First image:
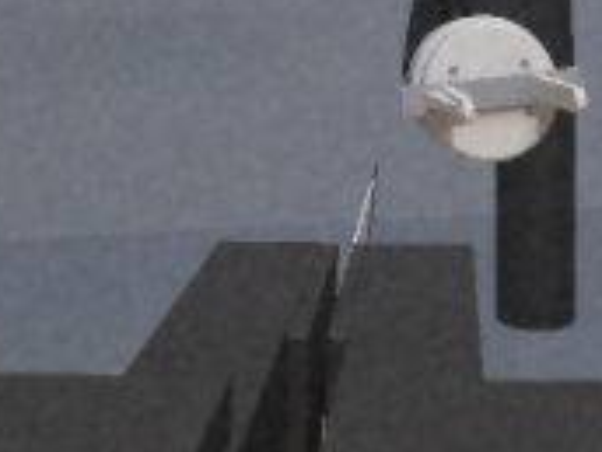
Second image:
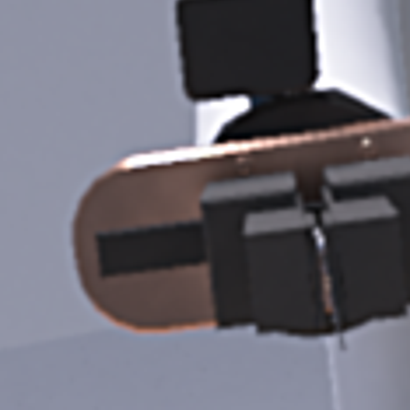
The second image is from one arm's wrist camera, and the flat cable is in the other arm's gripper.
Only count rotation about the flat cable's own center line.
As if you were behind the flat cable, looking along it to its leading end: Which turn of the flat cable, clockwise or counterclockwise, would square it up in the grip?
Counterclockwise
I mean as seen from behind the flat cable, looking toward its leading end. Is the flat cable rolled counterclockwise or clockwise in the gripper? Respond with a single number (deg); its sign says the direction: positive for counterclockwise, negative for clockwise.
-5
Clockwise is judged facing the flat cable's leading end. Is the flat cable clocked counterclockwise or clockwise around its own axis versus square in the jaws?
Counterclockwise
